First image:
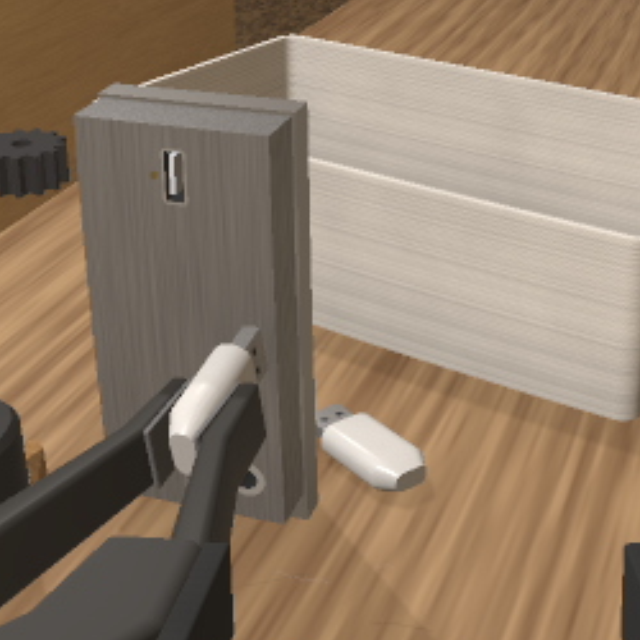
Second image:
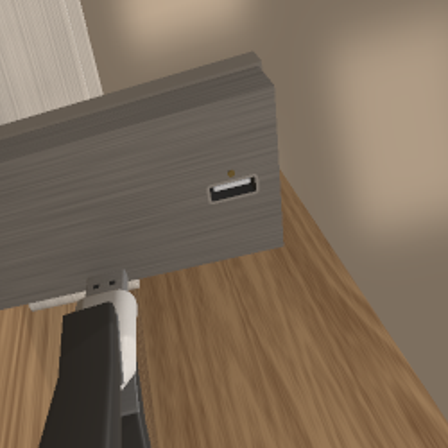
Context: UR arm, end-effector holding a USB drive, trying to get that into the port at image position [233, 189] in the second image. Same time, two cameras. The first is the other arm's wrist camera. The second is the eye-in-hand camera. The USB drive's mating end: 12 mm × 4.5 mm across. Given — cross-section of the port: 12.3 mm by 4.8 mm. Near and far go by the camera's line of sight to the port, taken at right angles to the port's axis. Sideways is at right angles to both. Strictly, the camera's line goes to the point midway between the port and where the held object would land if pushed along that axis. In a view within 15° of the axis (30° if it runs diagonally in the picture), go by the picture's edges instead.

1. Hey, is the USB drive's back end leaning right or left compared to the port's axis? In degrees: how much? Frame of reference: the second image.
Left, 5°
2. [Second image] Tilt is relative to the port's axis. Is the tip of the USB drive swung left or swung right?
It's swung right.
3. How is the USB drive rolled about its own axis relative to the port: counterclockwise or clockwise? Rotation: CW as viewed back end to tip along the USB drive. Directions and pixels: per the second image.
Counterclockwise
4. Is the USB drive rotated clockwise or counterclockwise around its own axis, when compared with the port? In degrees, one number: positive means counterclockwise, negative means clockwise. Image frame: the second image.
6
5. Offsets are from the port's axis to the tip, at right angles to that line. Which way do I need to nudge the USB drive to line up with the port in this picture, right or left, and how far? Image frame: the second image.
Right, 40.4 mm
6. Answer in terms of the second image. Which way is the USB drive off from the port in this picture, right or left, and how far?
Left, 40.4 mm
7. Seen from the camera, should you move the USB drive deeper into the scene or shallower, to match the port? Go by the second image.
Shallower
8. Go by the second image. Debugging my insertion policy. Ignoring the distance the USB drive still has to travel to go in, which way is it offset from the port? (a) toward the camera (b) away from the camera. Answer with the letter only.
b
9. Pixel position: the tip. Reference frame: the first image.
[255, 347]
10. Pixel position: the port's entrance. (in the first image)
[174, 177]
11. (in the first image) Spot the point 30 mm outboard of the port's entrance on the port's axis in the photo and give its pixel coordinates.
[114, 226]
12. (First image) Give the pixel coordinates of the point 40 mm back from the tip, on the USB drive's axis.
[189, 448]
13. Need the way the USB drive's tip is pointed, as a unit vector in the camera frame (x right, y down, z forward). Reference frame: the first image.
[0.24, -0.36, 0.90]
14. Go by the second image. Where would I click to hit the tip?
[107, 277]
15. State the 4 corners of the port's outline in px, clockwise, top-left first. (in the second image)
[209, 187], [255, 176], [256, 191], [211, 202]
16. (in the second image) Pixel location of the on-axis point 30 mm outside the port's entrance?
[262, 255]
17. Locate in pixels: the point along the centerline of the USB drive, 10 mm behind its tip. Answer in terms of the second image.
[106, 299]
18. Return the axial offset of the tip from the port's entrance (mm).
1.6 mm
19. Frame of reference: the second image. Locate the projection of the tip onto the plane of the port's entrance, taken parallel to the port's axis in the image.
[107, 274]
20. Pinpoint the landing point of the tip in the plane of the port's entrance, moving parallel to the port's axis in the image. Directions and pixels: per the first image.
[258, 344]
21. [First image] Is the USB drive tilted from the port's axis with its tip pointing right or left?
Left
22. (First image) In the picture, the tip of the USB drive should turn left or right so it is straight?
right
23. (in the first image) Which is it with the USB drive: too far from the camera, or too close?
Too far from the camera, 17.4 mm.
